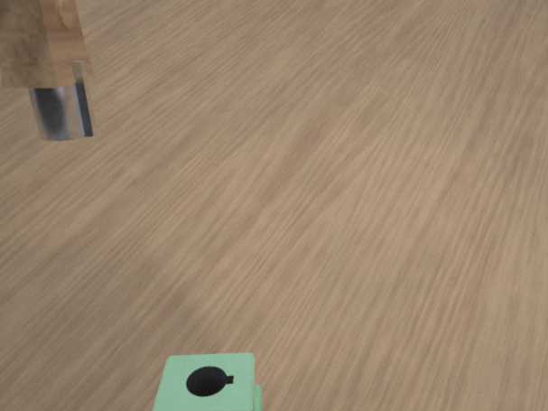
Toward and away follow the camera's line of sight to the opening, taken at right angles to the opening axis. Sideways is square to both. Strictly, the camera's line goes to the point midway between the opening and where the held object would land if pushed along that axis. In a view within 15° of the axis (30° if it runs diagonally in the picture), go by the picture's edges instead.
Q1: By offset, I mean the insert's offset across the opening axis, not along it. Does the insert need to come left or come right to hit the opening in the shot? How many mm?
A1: Right, 16.9 mm

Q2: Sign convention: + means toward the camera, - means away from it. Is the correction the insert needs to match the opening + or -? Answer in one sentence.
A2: The correction is +.

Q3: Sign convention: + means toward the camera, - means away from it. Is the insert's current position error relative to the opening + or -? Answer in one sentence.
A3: The error is -.

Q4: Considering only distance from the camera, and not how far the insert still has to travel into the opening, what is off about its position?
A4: It is too far from the camera
